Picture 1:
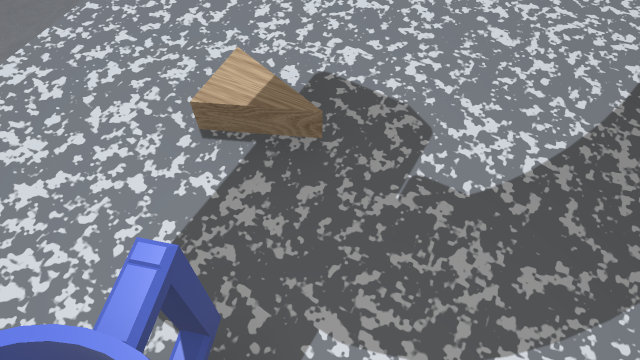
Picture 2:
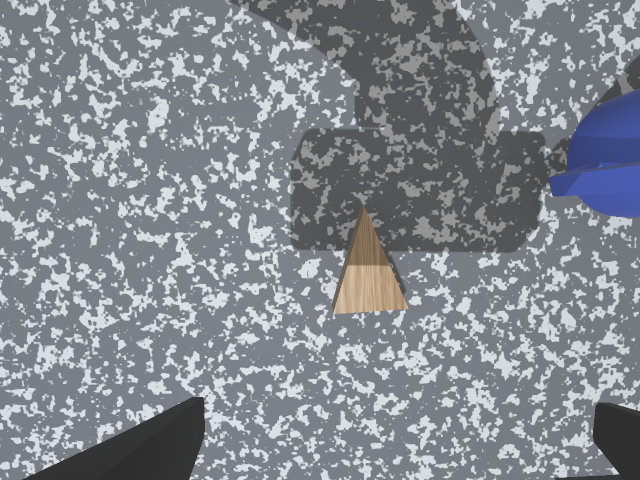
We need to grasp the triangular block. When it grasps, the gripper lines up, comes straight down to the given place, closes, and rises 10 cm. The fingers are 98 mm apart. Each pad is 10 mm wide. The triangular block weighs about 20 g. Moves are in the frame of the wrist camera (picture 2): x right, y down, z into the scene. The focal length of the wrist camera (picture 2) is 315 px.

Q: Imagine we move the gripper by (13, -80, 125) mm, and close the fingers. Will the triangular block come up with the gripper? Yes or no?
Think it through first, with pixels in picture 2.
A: Open fingertips: (295, 184) and (447, 186)
Their height above the table: 6 mm
Way in: clear.
Between the pads: nothing. They close 9 mm to the side of it.
Answer: No
